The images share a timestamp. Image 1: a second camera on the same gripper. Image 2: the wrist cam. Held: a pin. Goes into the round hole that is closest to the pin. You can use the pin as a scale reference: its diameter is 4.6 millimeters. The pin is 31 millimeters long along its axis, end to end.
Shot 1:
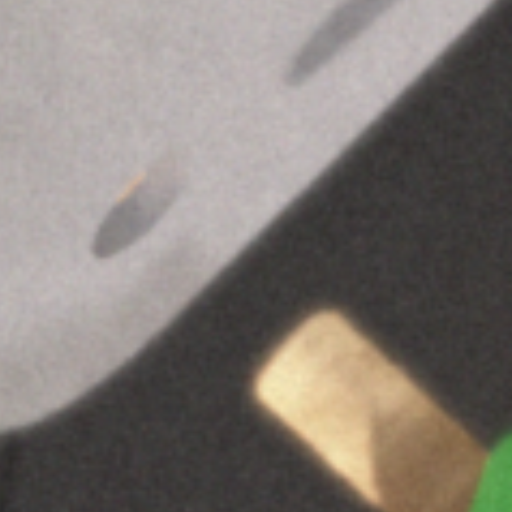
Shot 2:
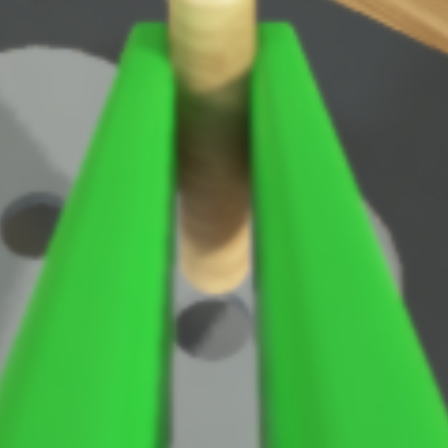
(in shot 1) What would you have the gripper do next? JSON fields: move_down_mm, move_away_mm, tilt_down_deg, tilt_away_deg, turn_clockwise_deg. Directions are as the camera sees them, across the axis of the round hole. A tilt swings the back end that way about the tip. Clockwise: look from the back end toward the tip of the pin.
{"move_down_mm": -0.3, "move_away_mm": -0.1, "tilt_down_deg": 0, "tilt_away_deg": 0, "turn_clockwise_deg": 0}
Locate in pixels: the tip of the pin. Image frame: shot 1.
[292, 349]
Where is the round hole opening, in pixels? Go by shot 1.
[145, 202]
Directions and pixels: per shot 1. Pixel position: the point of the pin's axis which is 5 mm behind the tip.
[382, 433]
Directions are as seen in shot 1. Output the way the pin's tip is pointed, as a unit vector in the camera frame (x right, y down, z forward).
[-0.73, -0.68, 0.06]
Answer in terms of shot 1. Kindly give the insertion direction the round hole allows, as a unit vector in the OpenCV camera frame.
[-0.73, -0.68, 0.06]
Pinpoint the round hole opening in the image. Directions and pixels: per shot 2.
[211, 323]
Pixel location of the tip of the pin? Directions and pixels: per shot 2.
[214, 266]
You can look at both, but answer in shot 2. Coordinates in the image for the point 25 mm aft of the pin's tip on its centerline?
[211, 38]
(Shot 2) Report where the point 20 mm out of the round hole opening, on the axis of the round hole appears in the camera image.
[208, 172]
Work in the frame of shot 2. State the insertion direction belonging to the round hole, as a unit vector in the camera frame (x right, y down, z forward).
[0.02, 0.57, 0.82]
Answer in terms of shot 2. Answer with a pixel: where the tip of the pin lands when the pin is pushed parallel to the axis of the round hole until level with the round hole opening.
[215, 323]
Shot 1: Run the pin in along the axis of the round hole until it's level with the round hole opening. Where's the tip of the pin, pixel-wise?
[141, 208]
